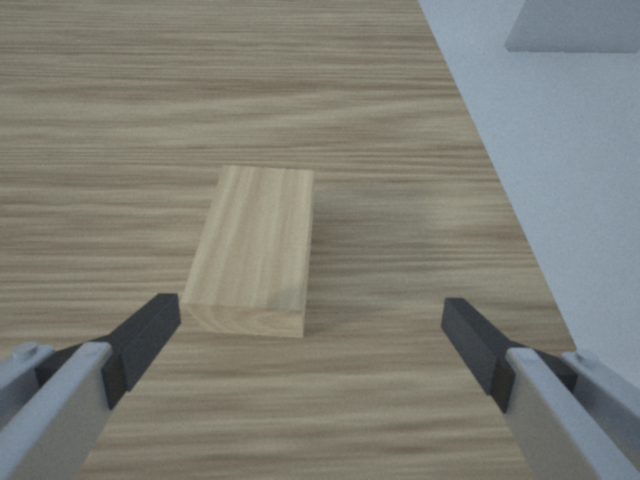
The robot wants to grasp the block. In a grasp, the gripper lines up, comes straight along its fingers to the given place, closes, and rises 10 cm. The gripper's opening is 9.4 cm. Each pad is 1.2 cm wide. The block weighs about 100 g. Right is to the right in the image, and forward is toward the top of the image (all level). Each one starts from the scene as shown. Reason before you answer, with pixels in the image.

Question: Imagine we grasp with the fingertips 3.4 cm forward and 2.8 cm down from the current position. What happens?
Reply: Open fingertips: (216, 263) and (408, 266)
Their height above the table: 3.1 cm
Way in: a finger hits the block at (199, 295).
Answer: A finger hits the block on the way in.

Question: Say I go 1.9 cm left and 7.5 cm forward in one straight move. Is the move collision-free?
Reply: Path of the gripper's tip: (312, 310) to (275, 161)
Height above the table: 5.9 cm to 5.9 cm
Nothing is in the way.
Answer: Yes.
